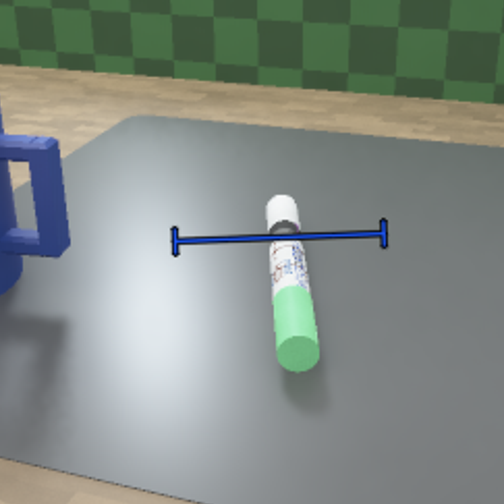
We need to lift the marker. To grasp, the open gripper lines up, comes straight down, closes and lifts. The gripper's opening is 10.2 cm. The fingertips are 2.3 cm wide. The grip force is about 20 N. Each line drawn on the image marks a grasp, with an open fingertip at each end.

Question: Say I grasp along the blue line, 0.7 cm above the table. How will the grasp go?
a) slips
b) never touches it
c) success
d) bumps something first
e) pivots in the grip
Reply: c
